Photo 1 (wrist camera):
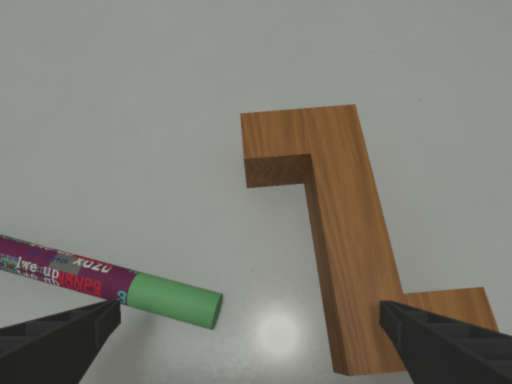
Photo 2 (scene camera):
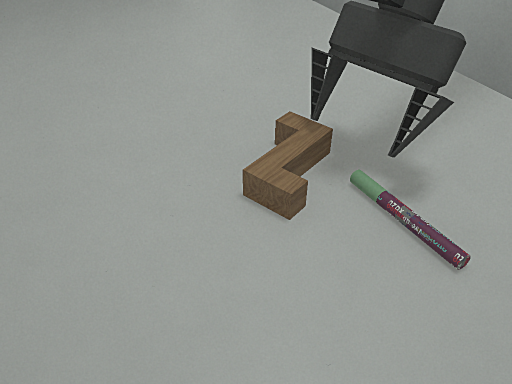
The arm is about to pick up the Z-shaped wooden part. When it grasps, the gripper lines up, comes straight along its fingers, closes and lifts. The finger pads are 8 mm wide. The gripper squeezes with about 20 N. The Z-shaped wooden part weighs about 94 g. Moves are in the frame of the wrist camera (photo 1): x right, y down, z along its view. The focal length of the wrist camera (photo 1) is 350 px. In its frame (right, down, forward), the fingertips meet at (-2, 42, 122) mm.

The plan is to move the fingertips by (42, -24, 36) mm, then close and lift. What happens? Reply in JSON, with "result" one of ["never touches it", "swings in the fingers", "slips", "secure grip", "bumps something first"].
{"result": "secure grip"}
